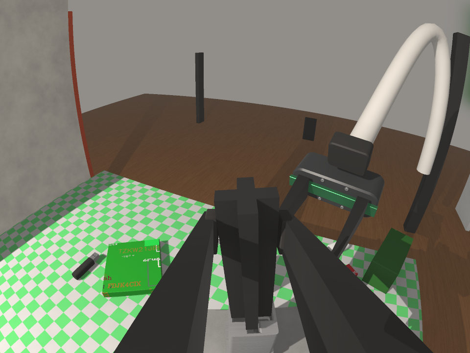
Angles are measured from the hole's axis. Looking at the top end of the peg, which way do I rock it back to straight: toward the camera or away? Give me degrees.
Away from the camera, 3°
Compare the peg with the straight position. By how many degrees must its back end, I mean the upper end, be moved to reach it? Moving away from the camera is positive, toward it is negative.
+3°
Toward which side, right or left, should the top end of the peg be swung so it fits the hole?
right
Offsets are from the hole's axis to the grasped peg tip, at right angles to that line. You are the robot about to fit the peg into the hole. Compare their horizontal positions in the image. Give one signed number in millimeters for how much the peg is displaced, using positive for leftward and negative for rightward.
+2 mm
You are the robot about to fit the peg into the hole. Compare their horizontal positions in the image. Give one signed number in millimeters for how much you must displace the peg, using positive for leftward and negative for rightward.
-2 mm
